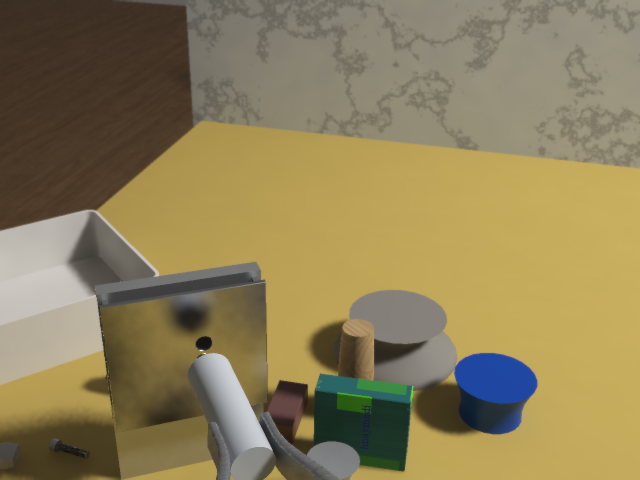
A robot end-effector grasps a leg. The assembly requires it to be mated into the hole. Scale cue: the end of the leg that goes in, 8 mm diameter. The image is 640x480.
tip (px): [202, 358]
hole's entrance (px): [204, 343]
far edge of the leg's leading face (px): [204, 363]
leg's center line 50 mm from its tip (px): [228, 413]
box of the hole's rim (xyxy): [195, 336, 212, 350]
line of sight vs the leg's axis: 37°
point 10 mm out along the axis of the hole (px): [207, 353]
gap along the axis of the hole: 14.6 mm
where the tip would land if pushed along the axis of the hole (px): [197, 343]
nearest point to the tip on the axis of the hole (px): [209, 358]

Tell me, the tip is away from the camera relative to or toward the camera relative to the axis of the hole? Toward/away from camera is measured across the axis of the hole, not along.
toward

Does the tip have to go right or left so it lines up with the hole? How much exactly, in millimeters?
right, 3.4 mm

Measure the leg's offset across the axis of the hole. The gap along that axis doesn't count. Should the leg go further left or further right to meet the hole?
right

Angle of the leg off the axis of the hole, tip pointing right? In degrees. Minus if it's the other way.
-3

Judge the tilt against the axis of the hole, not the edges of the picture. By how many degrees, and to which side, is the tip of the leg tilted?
3° to the left
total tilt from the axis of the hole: 3°
